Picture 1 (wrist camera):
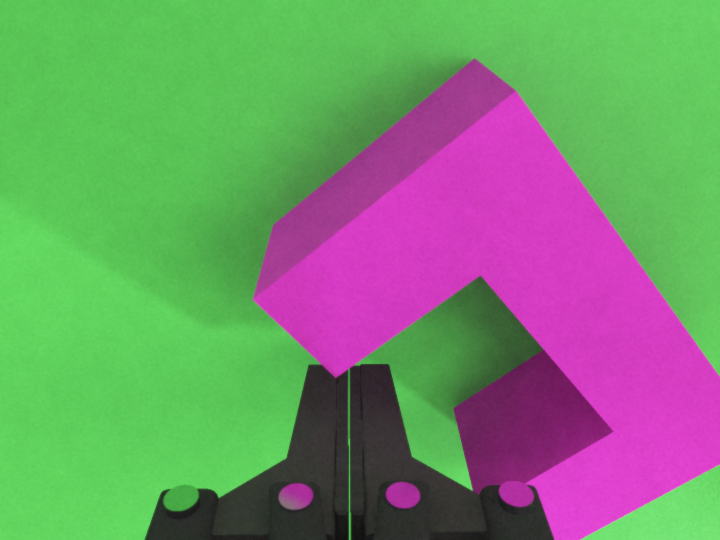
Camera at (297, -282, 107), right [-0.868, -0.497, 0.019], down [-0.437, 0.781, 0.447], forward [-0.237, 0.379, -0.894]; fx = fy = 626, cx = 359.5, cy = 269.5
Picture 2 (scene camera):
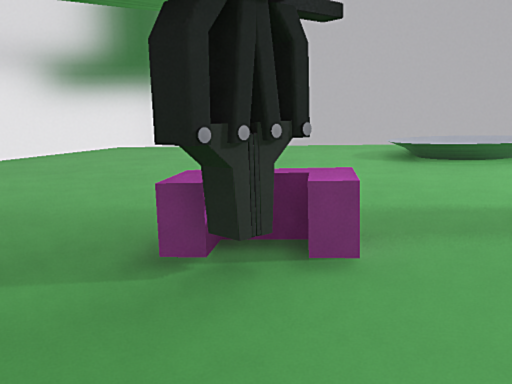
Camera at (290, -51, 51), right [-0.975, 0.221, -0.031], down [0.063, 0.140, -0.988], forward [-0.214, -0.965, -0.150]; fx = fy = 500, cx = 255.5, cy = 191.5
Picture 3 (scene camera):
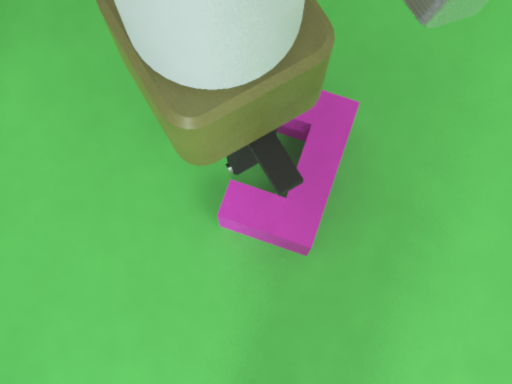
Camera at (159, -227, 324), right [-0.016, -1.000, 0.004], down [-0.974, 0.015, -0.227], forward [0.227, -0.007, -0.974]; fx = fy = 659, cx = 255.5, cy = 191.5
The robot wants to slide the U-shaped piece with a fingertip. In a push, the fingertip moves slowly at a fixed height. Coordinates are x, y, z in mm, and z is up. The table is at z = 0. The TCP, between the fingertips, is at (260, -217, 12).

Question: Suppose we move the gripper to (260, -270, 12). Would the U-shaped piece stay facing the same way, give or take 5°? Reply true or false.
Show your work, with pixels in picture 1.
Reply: The push goes from (349, 401) to (513, 164).
In picture 1, it goes mostly up.
The center of mass is at (525, 314). Projected to the push's height, it's at (522, 307).
The push's line passes left of the center of mass.
Pushing up, left of the center of mass, turns it clockwise.
Answer: false

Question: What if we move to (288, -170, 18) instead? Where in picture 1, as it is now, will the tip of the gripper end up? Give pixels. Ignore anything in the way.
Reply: (111, 530)

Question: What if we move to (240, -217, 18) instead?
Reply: (442, 465)
